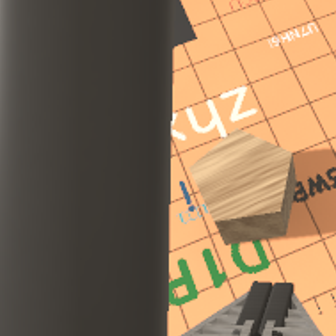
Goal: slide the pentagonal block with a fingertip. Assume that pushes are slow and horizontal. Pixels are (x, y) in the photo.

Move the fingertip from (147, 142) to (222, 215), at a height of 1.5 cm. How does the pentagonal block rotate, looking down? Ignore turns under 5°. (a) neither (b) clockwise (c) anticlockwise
c
